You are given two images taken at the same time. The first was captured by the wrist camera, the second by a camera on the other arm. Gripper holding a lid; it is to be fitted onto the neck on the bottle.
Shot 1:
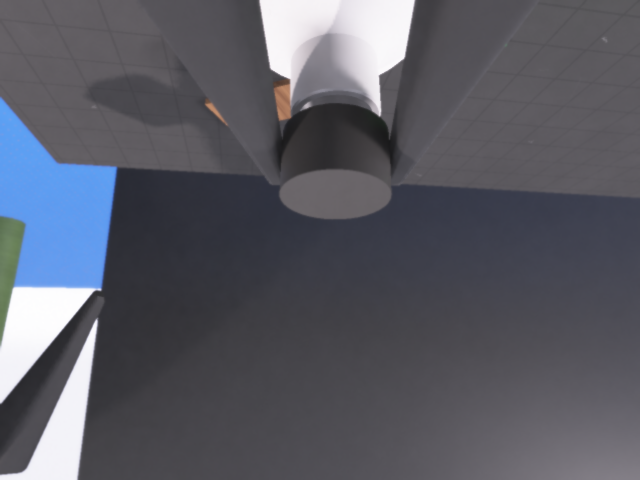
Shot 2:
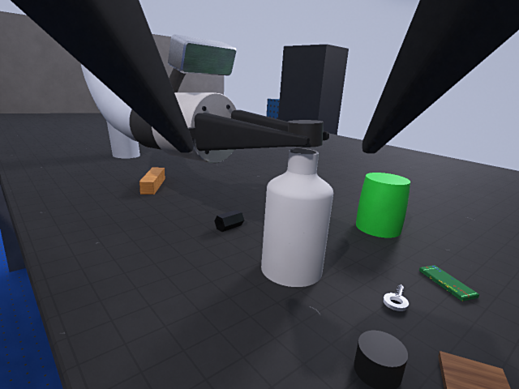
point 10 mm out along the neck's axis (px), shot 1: (336, 148)
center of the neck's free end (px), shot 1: (335, 116)
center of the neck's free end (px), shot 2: (304, 151)
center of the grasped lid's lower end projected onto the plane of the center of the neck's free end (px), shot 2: (304, 151)
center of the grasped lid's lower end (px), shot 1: (335, 136)
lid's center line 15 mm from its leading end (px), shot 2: (305, 126)
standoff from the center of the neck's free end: 6.1 mm
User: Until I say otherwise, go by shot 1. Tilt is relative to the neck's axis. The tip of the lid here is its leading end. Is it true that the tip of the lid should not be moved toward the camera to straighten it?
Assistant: No
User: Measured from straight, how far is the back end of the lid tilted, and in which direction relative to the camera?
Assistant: 3.9°, toward the camera
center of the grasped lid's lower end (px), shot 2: (304, 144)
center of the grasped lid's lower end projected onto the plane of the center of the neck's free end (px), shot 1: (335, 117)
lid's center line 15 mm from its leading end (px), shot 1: (335, 182)
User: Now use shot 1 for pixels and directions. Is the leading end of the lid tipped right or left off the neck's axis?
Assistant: right
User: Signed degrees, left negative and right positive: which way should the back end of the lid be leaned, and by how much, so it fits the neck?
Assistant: +1.8°
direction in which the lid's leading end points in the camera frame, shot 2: [0.01, 0.95, 0.31]
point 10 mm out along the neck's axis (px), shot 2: (305, 139)
